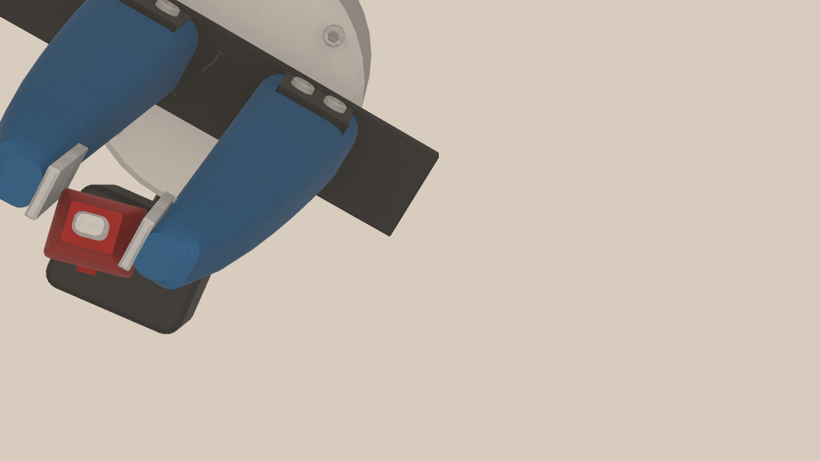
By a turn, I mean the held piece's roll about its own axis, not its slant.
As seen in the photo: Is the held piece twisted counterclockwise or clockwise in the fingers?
Counterclockwise

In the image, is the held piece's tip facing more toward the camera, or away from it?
Toward

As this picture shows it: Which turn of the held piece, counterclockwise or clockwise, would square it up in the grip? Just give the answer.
Clockwise
